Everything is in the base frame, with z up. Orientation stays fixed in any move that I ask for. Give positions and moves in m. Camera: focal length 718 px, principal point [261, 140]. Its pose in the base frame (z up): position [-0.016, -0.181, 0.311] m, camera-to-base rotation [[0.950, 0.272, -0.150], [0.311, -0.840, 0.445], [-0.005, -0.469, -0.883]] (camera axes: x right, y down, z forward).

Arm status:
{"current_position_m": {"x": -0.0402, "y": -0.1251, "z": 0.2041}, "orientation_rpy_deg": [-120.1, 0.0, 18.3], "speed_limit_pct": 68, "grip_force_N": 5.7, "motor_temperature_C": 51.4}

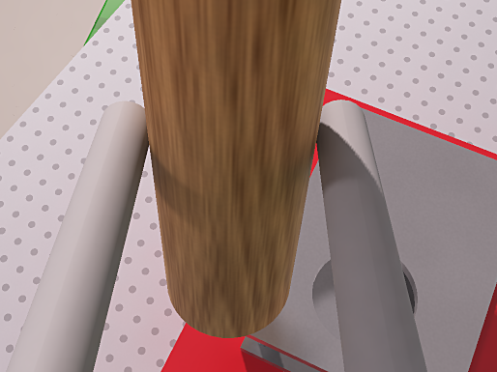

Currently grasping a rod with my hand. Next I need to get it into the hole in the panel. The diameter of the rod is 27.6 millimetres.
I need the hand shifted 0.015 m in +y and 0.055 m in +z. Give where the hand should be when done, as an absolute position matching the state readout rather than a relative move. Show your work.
Now at {"x": -0.0402, "y": -0.1251, "z": 0.2041}
Move by {"x": 0.0000, "y": 0.0150, "z": 0.0550}
x: -0.0402 + 0.0000 = -0.0402
y: -0.1251 + 0.0150 = -0.1101
z: 0.2041 + 0.0550 = 0.2591
Answer: {"x": -0.0402, "y": -0.1101, "z": 0.2591}
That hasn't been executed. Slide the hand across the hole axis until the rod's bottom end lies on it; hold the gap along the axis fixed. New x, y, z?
{"x": -0.0090, "y": -0.1091, "z": 0.2041}
